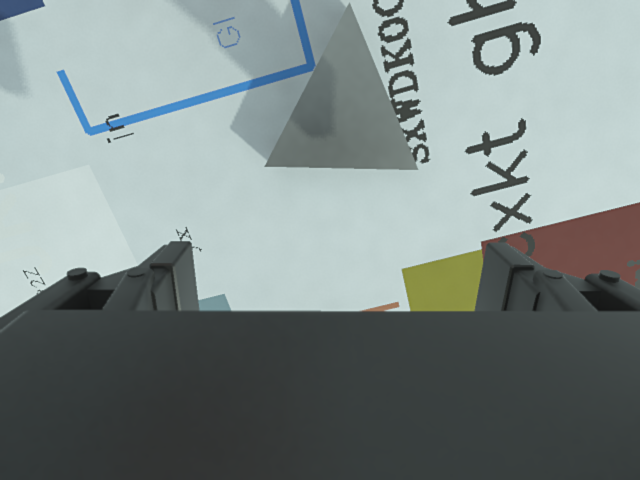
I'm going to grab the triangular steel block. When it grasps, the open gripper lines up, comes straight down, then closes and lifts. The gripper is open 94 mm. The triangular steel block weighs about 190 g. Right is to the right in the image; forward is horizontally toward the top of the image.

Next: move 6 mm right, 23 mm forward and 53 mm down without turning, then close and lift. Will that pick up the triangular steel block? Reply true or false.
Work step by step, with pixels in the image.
Open fingertips: [236, 173] and [452, 175]
Their height above the table: 7 mm
Way in: clear.
The fingers overlap it by 6 mm from their tips.
Width at the pads: 64 mm
Once gripped, the pads press on it head-on.
Weight: about 190 g
Center of mass: [343, 116], 18 mm horizontally from the middle of where it's gripped
The pads can hold that.
Answer: true
